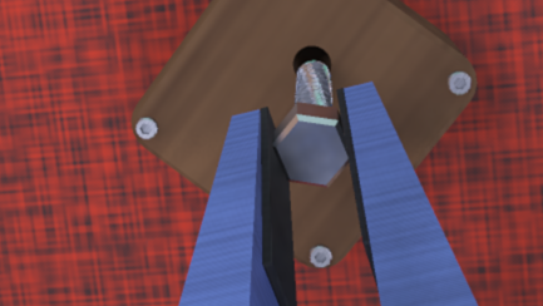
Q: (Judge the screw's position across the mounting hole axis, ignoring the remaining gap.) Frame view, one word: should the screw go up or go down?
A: up
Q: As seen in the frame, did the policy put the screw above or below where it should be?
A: Below
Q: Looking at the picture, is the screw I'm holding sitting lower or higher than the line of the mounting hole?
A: lower
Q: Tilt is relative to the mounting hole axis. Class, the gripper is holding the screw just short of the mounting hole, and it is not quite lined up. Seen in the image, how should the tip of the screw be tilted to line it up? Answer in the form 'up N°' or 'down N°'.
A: down 3°
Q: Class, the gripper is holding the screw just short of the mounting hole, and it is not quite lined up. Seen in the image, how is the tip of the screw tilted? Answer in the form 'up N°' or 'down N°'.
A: up 3°
